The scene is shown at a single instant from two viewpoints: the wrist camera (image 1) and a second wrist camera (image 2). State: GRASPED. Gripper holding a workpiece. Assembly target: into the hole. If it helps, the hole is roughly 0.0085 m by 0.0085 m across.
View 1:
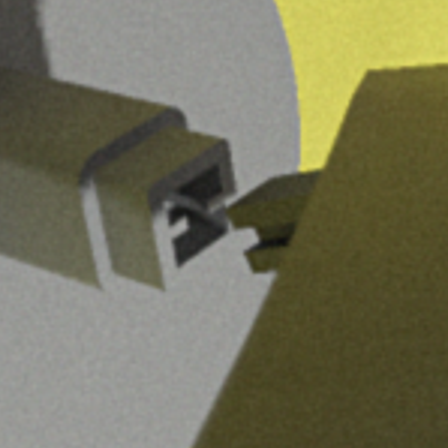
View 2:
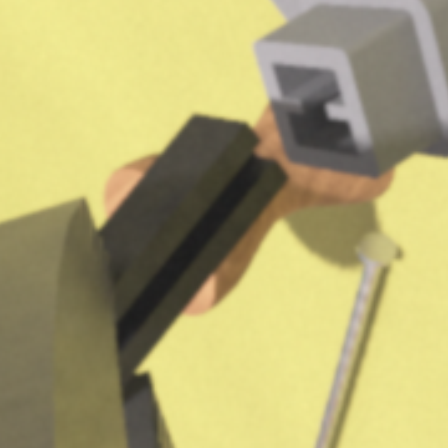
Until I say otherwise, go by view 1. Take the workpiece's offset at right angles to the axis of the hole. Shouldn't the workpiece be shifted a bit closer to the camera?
Yes
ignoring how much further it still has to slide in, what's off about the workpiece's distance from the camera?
it's too far
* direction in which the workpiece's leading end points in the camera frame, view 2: [0.63, -0.76, 0.15]
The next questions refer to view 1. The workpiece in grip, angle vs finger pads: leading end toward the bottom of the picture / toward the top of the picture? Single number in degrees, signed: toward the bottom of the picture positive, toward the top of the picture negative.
21
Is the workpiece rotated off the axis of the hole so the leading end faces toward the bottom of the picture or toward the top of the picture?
down
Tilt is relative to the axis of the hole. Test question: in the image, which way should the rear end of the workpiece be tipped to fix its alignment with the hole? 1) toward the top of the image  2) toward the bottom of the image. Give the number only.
2
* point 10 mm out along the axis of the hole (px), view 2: [231, 160]
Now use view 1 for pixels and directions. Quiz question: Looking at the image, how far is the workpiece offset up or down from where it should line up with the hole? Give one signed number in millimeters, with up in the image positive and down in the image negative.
+1 mm
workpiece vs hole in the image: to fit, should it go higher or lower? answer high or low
low
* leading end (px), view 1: [260, 225]
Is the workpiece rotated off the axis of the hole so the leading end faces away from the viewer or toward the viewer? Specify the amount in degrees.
away, 13 deg
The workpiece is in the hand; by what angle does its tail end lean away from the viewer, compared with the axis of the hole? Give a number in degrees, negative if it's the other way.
-13
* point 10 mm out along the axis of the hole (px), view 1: [271, 236]
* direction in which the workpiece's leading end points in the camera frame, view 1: [-0.66, 0.11, 0.74]
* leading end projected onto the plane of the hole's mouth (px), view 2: [303, 106]
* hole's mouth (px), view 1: [197, 215]
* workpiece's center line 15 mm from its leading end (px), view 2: [140, 270]
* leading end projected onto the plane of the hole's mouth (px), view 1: [207, 210]
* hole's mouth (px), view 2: [314, 109]
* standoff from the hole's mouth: 7 mm
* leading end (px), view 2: [242, 143]
